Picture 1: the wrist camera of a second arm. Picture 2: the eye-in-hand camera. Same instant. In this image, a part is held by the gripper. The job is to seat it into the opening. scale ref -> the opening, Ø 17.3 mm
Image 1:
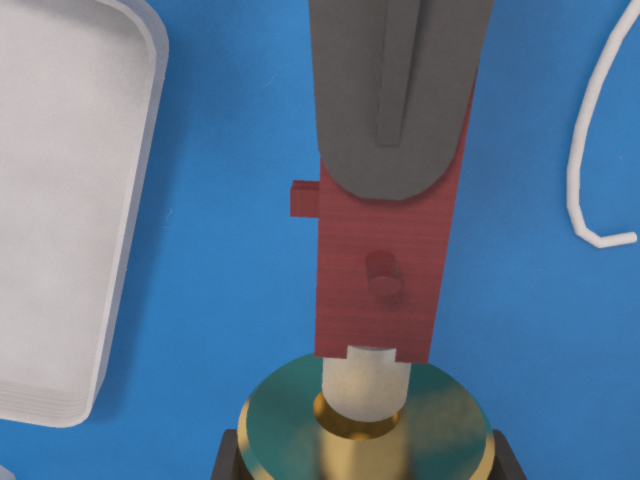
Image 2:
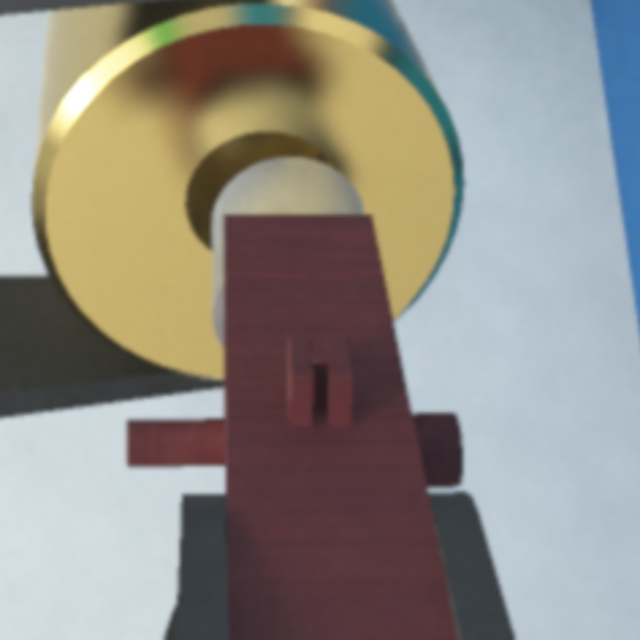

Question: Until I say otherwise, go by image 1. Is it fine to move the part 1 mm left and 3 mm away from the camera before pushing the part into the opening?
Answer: Not yet. That move goes the wrong way. Tilt the part's tail end 2° left and 4° away from the camera, pivoting on its tip. Shift the part 1 mm left and 3 mm toward the camera. Then push it straight in.
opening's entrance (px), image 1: (356, 408)
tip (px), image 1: (363, 391)
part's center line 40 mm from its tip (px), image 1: (381, 206)
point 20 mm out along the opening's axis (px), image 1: (359, 319)
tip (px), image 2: (288, 218)
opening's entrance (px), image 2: (262, 199)
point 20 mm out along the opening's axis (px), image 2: (284, 307)
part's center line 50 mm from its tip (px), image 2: (323, 590)
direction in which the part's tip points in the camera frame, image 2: [-0.01, -0.42, 0.91]
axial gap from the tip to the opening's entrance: 2 mm
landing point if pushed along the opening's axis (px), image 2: (286, 209)
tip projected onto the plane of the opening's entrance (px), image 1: (363, 399)
